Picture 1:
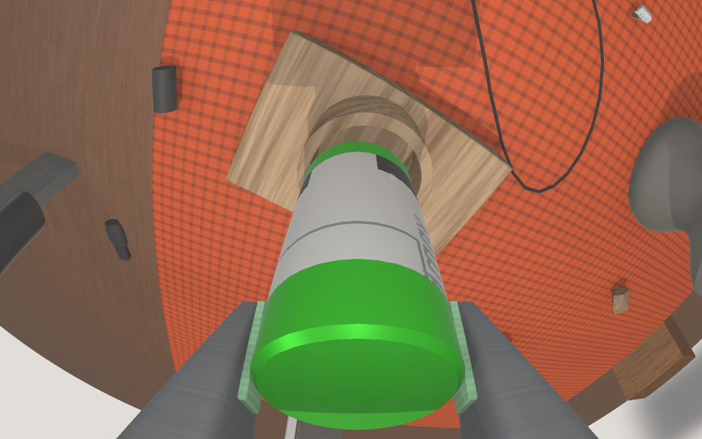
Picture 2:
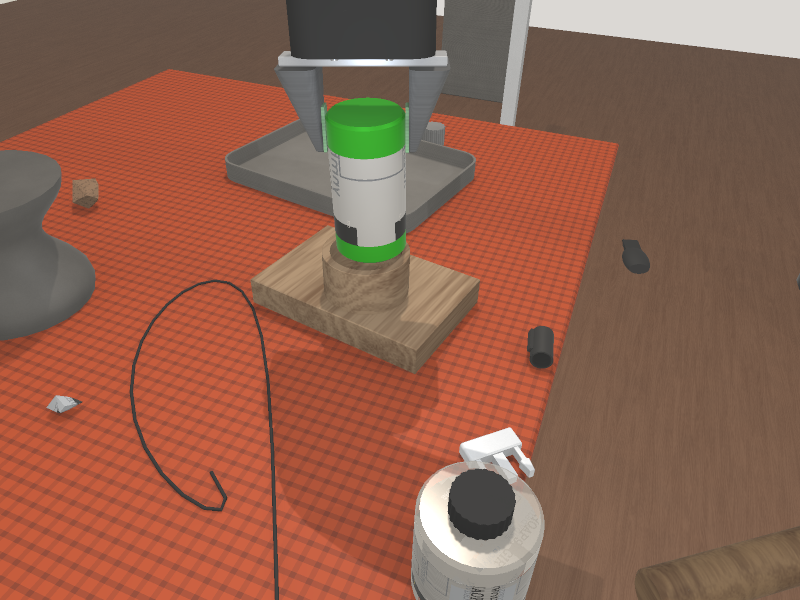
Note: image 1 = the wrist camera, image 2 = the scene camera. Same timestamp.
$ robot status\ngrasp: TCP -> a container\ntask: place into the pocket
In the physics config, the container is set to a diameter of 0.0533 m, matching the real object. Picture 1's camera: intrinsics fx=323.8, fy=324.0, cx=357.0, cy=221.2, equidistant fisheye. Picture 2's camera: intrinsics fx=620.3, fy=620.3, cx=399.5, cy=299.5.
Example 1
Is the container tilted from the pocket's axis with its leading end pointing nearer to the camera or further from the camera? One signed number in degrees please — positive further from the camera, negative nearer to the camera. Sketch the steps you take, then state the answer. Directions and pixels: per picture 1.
Leading end at (357, 191)
50 mm back along its center line: (357, 255)
If it were straight, that would be at (352, 258)
The difference has a component of 3.3 px nearer to the camera
At about 2.07 px/mm, that's 3.3 / 2.07 = 1.6 mm
Its back end leans asin(1.6 / 50) = 2° that way, so its leading end points further from the camera
Final answer: 2
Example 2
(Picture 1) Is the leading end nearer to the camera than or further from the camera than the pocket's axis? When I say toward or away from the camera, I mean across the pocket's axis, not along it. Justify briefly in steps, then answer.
Picture 1: leading end at (357, 191), pocket at (365, 179)
Picture 2: leading end at (371, 244), pocket at (366, 249)
Let g be the gap along the axis, d the offset away from picture 1's camera, and s the offset to the right in picture 1
s ≈ -3.5 mm
In picture 1 it looks 5.8 mm out along the axis: 0.46 g + 0.89 d + 0.02 s = 5.8
In picture 2 it looks 4.1 mm out along the axis: 0.84 g + 0.54 d + 0.06 s = 4.1
Solving: g = 1.3 mm, d = 5.9 mm
Final answer: further
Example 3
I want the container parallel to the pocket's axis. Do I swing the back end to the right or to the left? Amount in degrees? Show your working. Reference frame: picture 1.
Leading end at (357, 191)
50 mm back along its center line: (357, 255)
If it were straight, that would be at (352, 258)
The difference has a component of 4.4 px to the right
At about 2.74 px/mm, that's 4.4 / 2.74 = 1.6 mm
Its back end leans asin(1.6 / 50) = 2° that way, so its leading end points to the left
Final answer: left, 2°
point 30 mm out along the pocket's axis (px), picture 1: (364, 213)
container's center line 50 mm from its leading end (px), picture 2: (368, 186)
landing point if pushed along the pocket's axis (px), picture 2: (371, 245)
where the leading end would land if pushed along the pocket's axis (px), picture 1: (357, 189)
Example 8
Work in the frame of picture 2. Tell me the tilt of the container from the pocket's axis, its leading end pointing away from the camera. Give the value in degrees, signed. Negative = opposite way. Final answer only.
2
